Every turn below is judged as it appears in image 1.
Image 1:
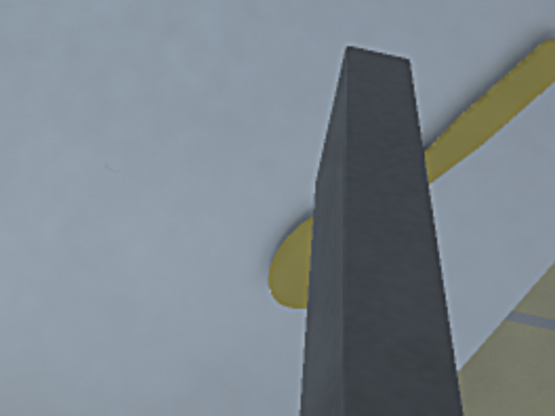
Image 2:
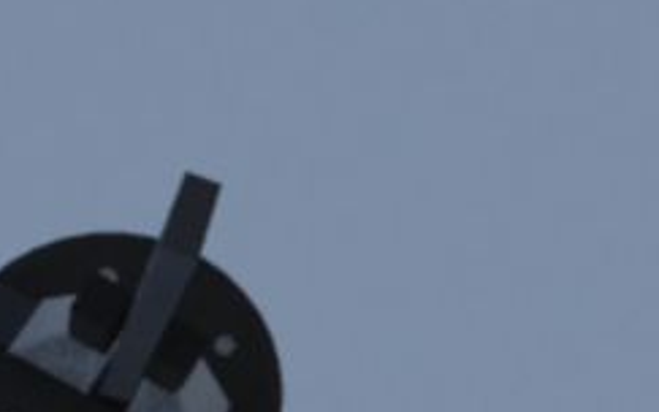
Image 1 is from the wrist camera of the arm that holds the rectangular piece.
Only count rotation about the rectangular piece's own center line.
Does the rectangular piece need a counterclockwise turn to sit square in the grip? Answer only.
yes
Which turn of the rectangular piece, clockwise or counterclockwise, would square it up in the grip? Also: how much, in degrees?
14° counterclockwise
